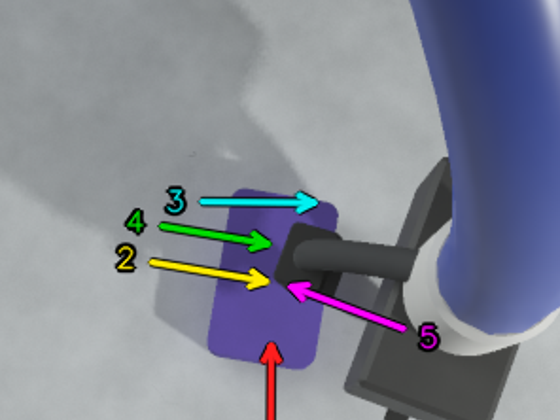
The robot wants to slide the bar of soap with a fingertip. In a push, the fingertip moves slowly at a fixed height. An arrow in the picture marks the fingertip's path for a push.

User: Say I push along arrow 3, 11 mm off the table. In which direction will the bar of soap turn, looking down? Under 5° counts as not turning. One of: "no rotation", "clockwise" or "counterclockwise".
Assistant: clockwise
